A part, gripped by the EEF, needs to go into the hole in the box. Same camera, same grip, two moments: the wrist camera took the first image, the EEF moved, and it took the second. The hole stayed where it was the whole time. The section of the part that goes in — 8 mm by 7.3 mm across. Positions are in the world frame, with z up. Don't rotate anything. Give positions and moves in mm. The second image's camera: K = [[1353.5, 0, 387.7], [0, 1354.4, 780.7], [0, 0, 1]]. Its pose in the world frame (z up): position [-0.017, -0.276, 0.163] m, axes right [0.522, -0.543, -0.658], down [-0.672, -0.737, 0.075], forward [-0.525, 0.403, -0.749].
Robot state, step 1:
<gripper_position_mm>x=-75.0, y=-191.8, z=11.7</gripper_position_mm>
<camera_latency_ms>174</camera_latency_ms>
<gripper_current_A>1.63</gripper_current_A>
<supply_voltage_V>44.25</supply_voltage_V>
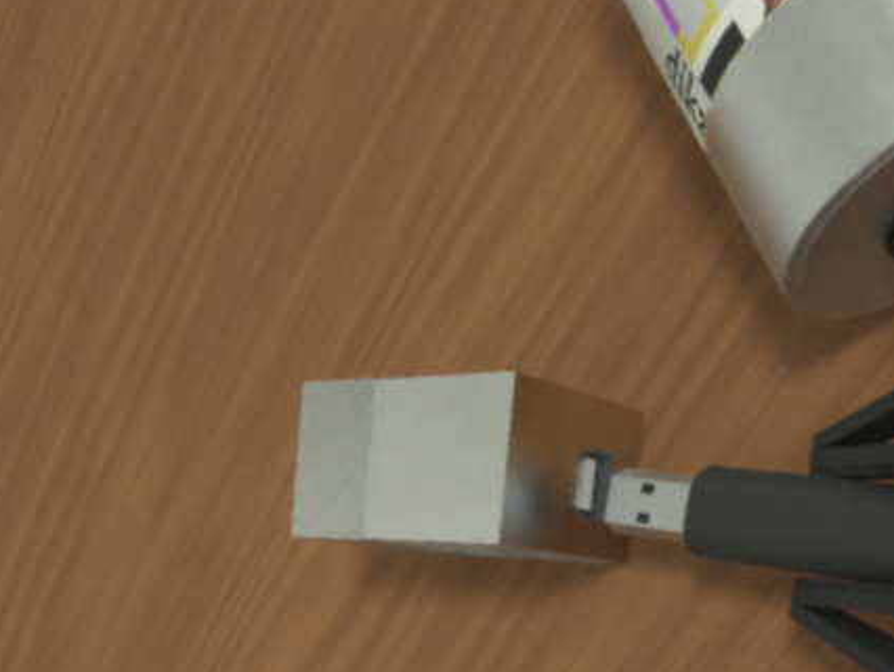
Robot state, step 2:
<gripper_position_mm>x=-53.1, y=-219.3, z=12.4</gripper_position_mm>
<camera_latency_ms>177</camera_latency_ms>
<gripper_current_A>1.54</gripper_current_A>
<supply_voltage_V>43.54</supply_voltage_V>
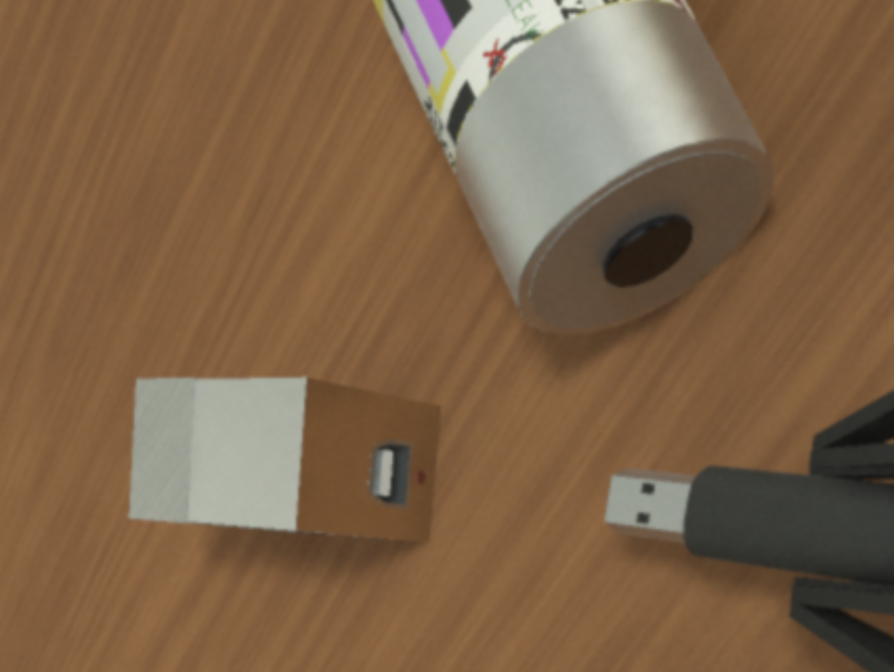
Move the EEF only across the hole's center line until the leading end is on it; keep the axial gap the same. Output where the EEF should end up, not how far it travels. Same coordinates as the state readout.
x=-51.2, y=-217.8, z=9.4

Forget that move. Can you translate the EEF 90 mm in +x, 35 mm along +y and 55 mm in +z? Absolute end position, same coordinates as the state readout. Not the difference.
x=36.9, y=-184.3, z=67.4

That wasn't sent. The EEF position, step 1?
x=-75.0, y=-191.8, z=11.7
